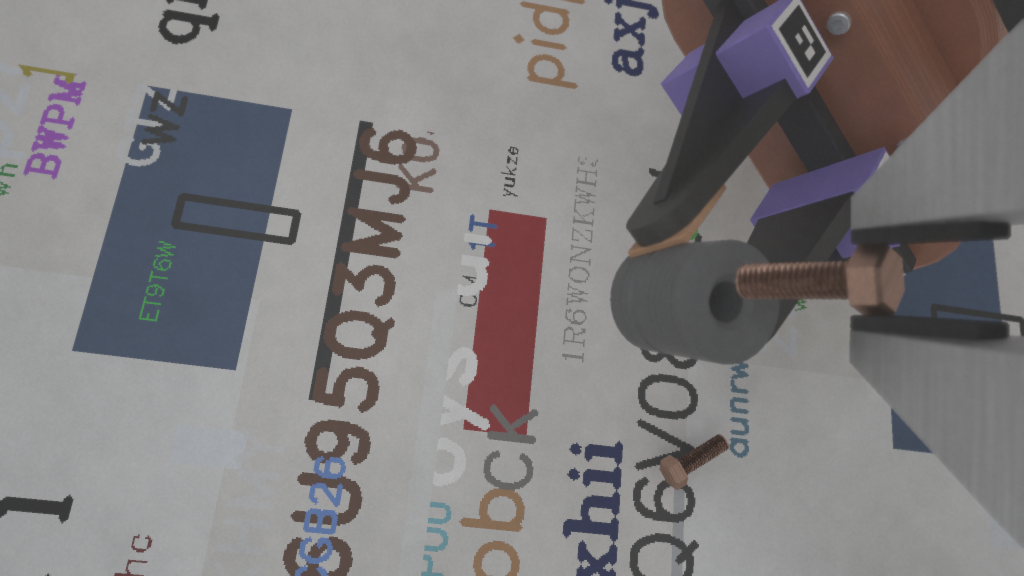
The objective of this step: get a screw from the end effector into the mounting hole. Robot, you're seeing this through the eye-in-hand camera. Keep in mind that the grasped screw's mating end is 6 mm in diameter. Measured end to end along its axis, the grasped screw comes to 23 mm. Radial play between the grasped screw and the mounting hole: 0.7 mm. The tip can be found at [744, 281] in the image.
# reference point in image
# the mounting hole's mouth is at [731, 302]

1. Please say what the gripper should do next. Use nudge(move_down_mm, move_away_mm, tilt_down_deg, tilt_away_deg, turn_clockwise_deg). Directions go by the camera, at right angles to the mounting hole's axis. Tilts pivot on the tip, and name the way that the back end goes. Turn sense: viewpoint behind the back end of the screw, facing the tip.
nudge(3.6, 0.4, 2, -18, 0)
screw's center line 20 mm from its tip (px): [869, 279]
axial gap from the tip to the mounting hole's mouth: 3.4 mm
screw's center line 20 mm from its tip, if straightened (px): [843, 282]
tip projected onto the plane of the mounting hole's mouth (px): [730, 281]
